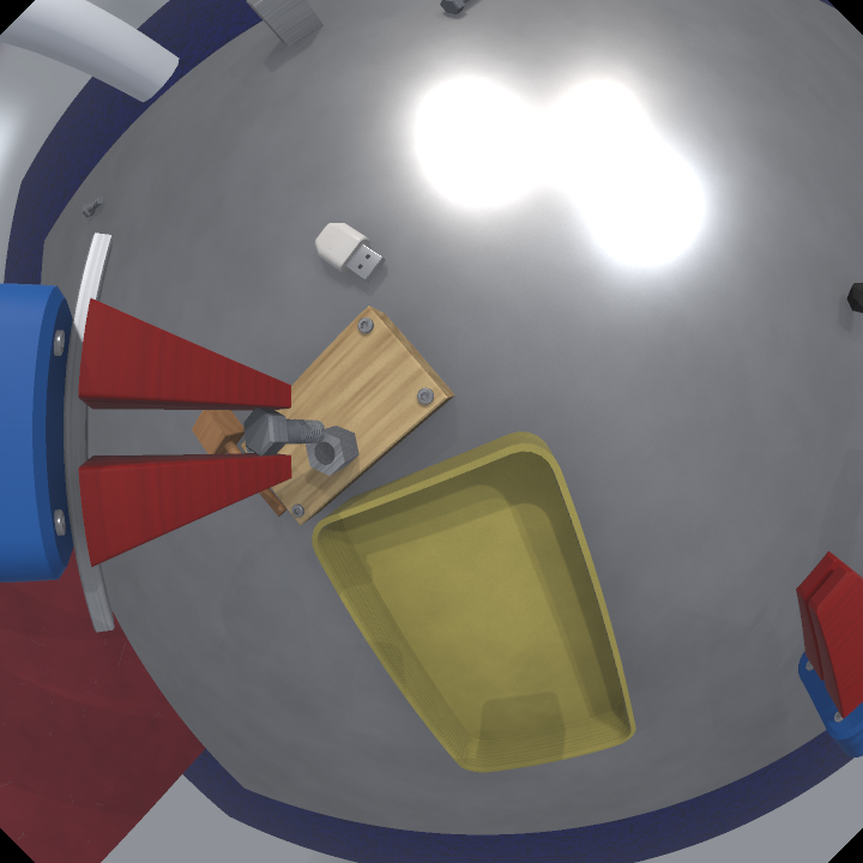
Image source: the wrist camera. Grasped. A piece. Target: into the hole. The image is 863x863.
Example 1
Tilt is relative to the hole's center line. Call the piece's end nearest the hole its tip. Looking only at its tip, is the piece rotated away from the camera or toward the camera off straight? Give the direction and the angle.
Toward the camera, 5.9°
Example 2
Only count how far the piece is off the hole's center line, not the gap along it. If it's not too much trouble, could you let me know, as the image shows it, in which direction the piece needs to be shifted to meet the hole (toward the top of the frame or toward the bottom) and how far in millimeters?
Toward the bottom of the frame, 8 mm
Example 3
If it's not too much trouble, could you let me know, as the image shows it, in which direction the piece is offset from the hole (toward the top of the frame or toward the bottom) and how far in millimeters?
Toward the top of the frame, 8 mm
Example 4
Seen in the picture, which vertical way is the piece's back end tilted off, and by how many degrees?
Up, 10.5°
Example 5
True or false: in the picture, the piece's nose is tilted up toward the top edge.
False
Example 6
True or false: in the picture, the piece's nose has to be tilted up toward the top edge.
True
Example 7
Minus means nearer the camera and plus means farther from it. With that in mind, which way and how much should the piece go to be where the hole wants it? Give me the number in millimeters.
+3 mm
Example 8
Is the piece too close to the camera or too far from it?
Too close
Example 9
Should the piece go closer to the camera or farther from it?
Farther
